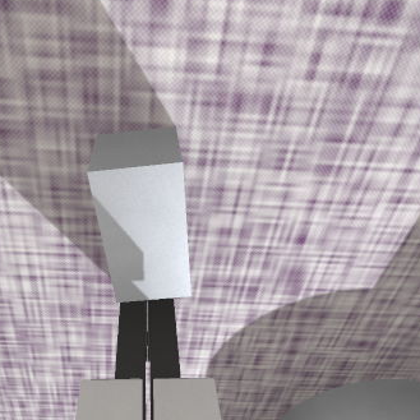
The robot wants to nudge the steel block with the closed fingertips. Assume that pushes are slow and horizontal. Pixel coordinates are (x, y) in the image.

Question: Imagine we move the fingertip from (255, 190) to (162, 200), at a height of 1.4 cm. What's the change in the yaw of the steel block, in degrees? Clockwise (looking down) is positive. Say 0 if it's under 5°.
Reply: -23
